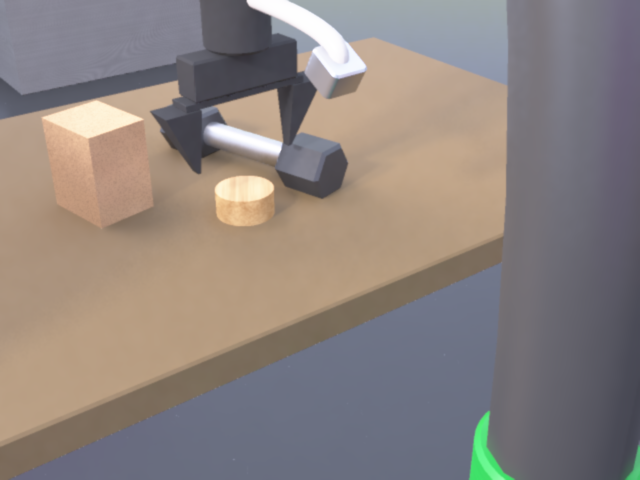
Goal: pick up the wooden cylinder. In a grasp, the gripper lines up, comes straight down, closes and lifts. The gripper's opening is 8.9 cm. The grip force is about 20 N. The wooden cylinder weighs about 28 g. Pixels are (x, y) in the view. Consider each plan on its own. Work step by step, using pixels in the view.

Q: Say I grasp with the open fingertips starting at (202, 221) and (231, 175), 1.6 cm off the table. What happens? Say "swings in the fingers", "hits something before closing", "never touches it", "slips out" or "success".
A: Way in: clear.
The fingers overlap it by 0.7 cm from their tips.
They meet a corner or a slope.
That's too steep for friction to hold.
Answer: slips out

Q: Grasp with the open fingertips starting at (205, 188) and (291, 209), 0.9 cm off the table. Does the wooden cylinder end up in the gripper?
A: Way in: clear.
The fingers overlap it by 1.4 cm from their tips.
Width at the pads: 4.9 cm
Once gripped, the pads press on it about 5° from head-on.
Weight: about 28 g
Center of mass: (245, 200), 0.8 cm horizontally from the middle of where it's gripped
The pads can hold that.
Answer: Yes.

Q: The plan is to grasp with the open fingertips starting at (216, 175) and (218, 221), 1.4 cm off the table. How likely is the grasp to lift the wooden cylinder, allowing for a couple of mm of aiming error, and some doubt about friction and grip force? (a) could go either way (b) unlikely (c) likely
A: Way in: clear.
The fingers overlap it by 0.9 cm from their tips.
They meet a corner or a slope.
That's too steep for friction to hold.
Answer: b
